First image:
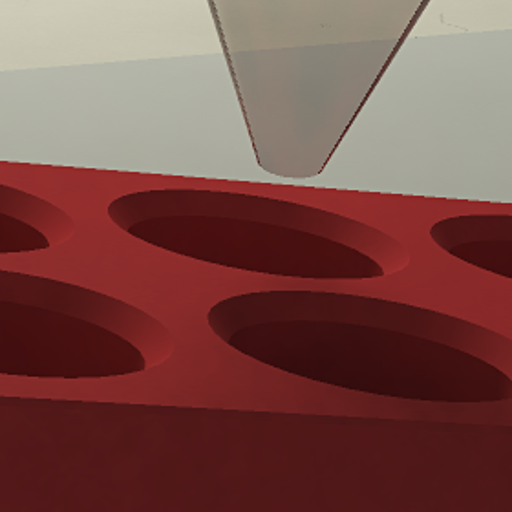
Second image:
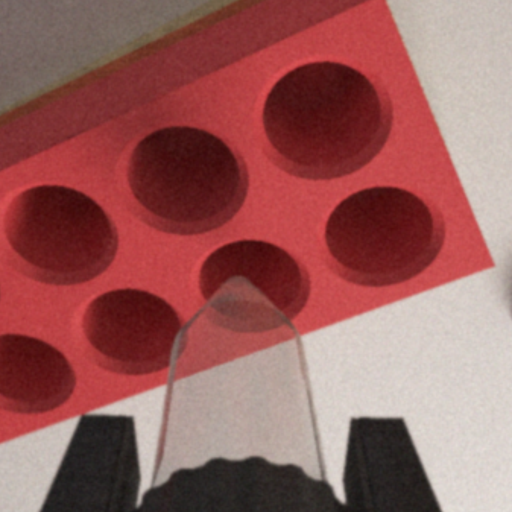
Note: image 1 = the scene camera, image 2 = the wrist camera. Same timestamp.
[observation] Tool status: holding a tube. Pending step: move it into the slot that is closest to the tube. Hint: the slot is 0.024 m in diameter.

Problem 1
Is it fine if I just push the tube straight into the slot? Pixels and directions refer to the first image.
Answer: Not yet. Tilt the tube's back end 2 deg right and 11 deg farther from the camera, pivoting on its tip. Move the tube 1.7 mm left and 8.1 mm farther from the camera. Then slide it straight in.
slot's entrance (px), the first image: [258, 232]
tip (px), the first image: [290, 164]
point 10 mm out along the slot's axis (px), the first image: [277, 125]
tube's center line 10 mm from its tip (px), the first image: [304, 57]
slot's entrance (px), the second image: [249, 287]
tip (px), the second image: [237, 288]
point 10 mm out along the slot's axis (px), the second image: [250, 322]
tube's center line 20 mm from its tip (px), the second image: [238, 357]
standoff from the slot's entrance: 8.5 mm
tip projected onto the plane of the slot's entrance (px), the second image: [238, 260]
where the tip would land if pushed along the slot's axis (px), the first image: [273, 257]
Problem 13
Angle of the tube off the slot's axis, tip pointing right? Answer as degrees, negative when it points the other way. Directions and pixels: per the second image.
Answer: -1
